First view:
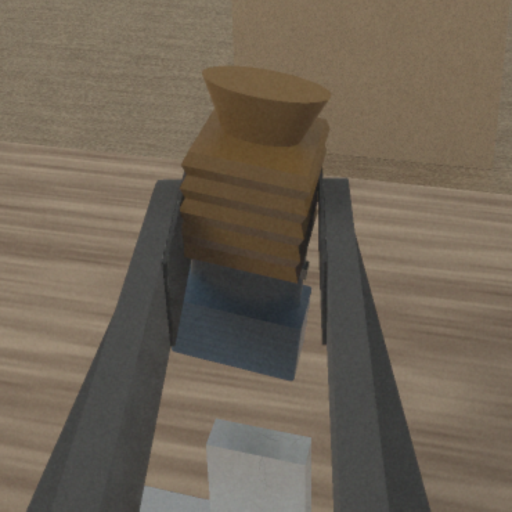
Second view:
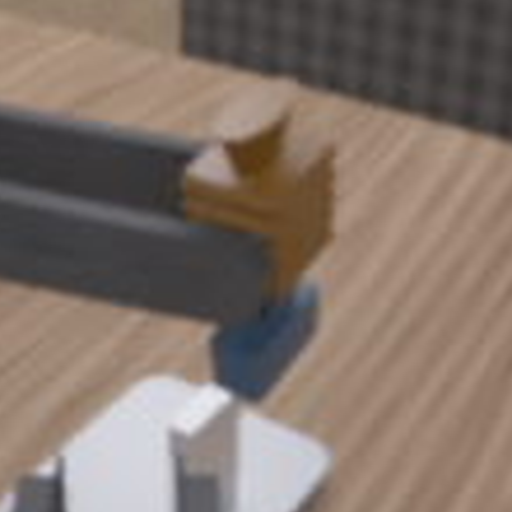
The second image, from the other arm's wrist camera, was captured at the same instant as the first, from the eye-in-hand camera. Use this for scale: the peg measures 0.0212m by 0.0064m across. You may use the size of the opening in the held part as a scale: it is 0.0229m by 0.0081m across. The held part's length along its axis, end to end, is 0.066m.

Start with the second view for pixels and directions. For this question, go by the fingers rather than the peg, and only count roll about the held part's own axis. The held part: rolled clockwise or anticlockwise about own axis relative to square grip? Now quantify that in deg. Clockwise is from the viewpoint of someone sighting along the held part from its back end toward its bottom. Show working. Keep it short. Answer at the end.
Across its bottom, its midline runs from (243, 350) to (290, 368)
Square in the fingers, that would run from (240, 353) to (292, 365)
So it's rolled about 12° clockwise
Answer: Clockwise, 12°

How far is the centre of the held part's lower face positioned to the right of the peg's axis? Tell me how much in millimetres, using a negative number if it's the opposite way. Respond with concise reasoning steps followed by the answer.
Bottom at (266, 359), peg at (205, 403)
Gap along the axis ≈ 13.4 mm
Pushed straight on, it lands at (264, 404)
Its miss has a component of 58.2 px to the right
Scale that way ≈ 4.31 px/mm
Offset = 58.2 / 4.31 = 13.5 mm
Answer: 13.5

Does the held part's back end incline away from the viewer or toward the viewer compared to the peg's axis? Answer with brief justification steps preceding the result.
If it were straight, the held part would be seen about 51° from end-on
It's seen about 45° from end-on
Its back end leans 51 - 45 = 6° toward the viewer, so its bottom points away from the viewer
Answer: Toward

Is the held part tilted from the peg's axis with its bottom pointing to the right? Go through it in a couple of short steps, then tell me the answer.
Bottom at (266, 359)
50 mm back along its center line: (259, 176)
If it were straight, that would be at (276, 163)
The difference has a component of 16.3 px to the left
At about 5.08 px/mm, that's 16.3 / 5.08 = 3.2 mm
Its back end leans asin(3.2 / 50) = 4° that way, so its bottom points to the right
Answer: Yes

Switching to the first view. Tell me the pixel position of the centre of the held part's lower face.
(238, 344)

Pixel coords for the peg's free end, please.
(259, 441)

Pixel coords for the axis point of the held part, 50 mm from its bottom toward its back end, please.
(258, 153)

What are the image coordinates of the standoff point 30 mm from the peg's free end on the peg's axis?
(255, 330)

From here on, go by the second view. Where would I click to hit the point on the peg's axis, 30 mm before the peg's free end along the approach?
(206, 298)

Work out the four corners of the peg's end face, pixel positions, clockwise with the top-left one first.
(168, 423), (219, 374), (242, 384), (191, 434)

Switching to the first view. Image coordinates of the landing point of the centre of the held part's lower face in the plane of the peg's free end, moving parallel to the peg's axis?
(241, 390)

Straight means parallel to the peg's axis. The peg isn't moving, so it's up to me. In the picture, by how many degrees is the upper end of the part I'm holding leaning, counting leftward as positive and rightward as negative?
-6°

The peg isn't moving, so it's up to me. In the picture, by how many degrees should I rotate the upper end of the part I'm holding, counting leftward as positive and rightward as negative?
6°

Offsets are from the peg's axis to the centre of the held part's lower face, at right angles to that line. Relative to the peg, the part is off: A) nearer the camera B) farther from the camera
B

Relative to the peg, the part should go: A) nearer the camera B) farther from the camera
A
